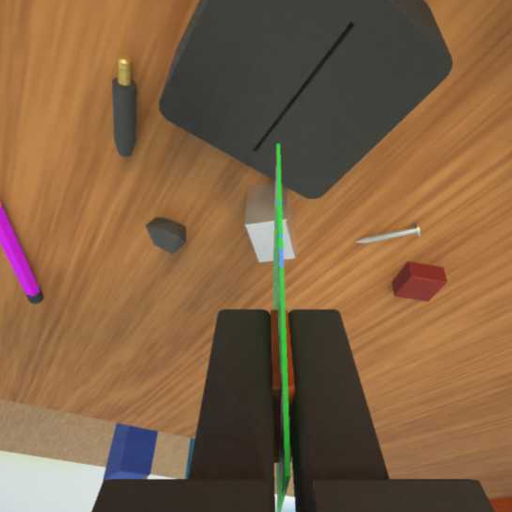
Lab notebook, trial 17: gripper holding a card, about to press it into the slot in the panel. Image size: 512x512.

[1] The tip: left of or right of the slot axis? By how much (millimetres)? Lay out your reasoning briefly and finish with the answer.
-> Tip at (276, 212), slot at (296, 96)
Gap along the axis ≈ 35.8 mm
Pushed straight in, it lands at (278, 145)
Its miss has a component of 18.2 px left
Scale that way ≈ 2.78 px/mm
Offset = 18.2 / 2.78 = 6.5 mm
Answer: left, 6.5 mm

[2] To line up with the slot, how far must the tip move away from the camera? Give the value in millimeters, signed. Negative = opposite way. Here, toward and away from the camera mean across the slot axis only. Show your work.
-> Tip at (276, 212), slot at (296, 96)
Gap along the axis ≈ 35.8 mm
Pushed straight in, it lands at (278, 145)
Its miss has a component of 49.3 px away from the camera
Scale that way ≈ 2.52 px/mm
Offset = 49.3 / 2.52 = 19.6 mm
Answer: -19.6

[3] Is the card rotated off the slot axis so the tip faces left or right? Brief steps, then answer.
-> Tip at (276, 212)
50 mm back along its center line: (278, 350)
If it were straight, that would be at (271, 347)
The difference has a component of 7.0 px right
At about 3.8 px/mm, that's 7.0 / 3.8 = 1.8 mm
Its tail end leans asin(1.8 / 50) = 2° that way, so its tip points left
Answer: left

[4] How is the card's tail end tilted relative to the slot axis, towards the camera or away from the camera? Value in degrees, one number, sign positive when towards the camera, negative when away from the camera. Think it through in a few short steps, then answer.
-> Tip at (276, 212)
50 mm back along its center line: (278, 350)
If it were straight, that would be at (271, 347)
The difference has a component of 2.6 px away from the camera
At about 1.78 px/mm, that's 2.6 / 1.78 = 1.5 mm
Its tail end leans asin(1.5 / 50) = 2° that way, so its tip points towards the camera
Answer: -2

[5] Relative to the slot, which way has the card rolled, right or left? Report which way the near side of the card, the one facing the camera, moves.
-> left
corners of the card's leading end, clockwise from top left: (276, 147), (279, 147), (275, 260), (273, 260)
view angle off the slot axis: 30°
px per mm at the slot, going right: 2.9
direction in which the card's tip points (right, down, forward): [0.00, -0.83, 0.55]
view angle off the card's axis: 46°
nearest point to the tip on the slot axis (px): (297, 163)
